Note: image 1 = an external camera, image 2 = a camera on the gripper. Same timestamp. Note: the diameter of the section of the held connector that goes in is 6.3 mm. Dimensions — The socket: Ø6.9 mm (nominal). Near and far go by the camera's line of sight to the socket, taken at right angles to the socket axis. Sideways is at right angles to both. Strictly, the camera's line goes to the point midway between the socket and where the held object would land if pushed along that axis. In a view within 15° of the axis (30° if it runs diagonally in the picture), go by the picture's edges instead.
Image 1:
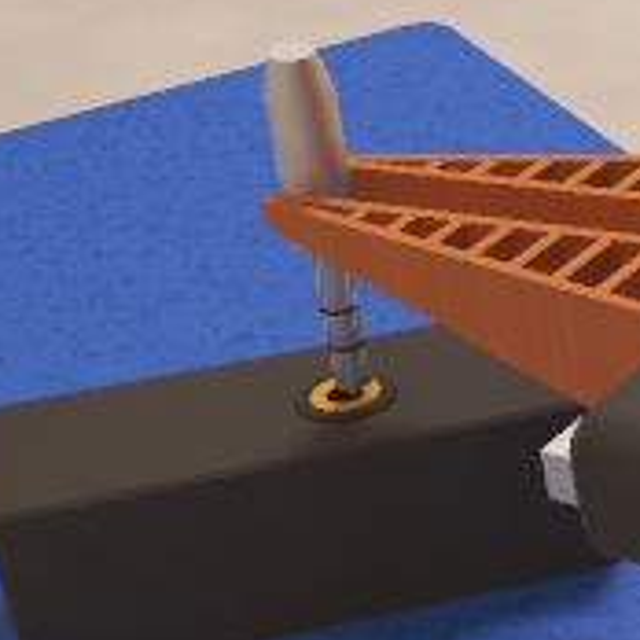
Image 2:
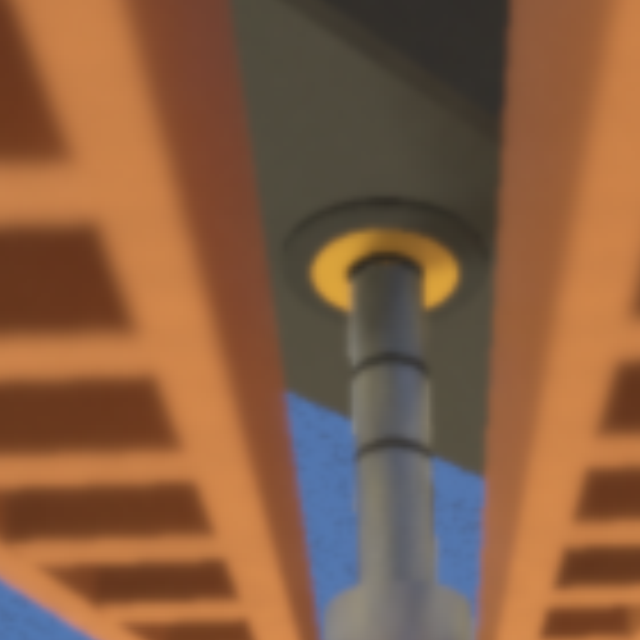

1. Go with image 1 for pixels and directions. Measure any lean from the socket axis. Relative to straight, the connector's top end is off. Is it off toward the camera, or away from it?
toward
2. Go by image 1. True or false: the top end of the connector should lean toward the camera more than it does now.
False
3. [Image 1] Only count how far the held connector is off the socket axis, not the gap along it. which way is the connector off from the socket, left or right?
right
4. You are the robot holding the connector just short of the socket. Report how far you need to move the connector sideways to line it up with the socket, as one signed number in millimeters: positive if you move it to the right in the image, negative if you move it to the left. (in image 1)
-1.8 mm
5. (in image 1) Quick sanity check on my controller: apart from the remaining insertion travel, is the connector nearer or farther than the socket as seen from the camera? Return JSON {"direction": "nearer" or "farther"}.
{"direction": "nearer"}
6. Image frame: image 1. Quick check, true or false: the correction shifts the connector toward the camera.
False
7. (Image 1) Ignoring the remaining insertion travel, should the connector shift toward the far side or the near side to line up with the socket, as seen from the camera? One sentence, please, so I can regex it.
It should shift toward the far side.
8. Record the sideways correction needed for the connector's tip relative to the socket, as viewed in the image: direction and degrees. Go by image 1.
Right, 2°
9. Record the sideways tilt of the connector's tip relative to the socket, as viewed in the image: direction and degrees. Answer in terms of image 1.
Left, 2°
